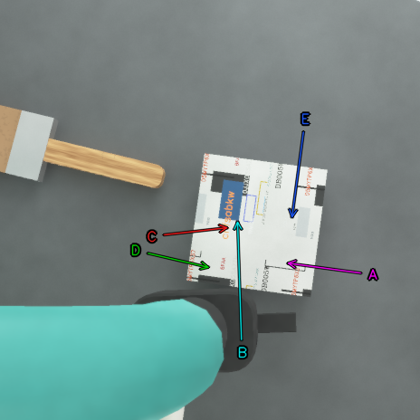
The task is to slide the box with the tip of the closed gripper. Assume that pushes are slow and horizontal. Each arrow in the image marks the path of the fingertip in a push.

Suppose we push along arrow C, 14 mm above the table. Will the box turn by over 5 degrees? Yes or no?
No
